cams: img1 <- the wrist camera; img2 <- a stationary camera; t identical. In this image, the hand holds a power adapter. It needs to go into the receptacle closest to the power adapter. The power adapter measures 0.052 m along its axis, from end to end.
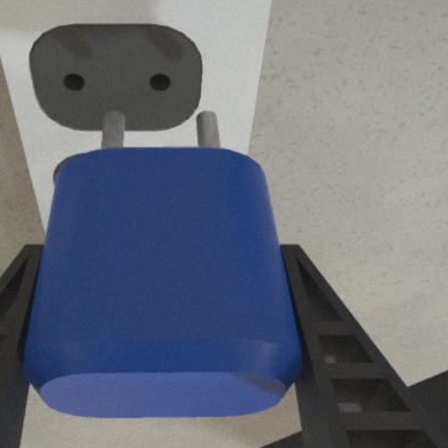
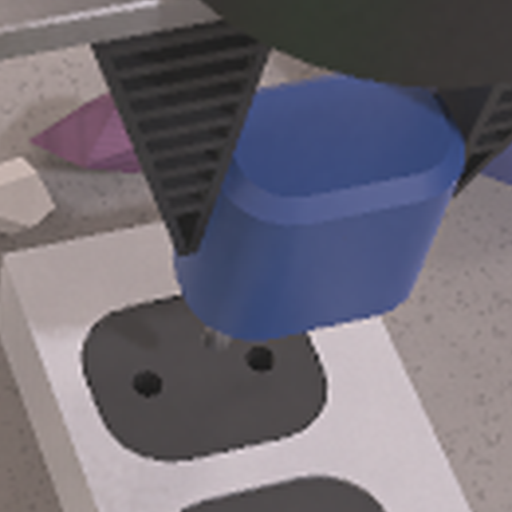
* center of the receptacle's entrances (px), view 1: (116, 82)
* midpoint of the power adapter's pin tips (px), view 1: (160, 116)
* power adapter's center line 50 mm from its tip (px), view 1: (162, 383)
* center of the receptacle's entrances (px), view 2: (204, 371)
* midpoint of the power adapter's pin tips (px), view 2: (273, 329)
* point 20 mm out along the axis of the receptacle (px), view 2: (221, 297)
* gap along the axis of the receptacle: 9.8 mm
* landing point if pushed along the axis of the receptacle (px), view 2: (263, 365)
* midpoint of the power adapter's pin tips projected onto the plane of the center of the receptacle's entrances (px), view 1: (160, 86)

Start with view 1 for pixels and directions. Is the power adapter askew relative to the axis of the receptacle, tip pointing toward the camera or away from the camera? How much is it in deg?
toward, 3 degrees

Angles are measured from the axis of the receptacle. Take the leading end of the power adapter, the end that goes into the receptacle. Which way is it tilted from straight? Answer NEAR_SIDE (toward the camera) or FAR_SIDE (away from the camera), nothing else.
NEAR_SIDE

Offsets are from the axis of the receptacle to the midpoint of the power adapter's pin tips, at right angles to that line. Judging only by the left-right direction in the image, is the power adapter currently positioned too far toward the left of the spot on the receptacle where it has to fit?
No

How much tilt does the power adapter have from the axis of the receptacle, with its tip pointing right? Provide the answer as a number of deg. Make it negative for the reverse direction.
-1

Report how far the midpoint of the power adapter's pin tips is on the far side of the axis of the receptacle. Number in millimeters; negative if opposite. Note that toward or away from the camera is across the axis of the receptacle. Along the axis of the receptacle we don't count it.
0.6

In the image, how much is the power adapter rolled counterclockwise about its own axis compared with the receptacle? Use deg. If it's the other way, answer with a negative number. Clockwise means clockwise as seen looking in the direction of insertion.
0
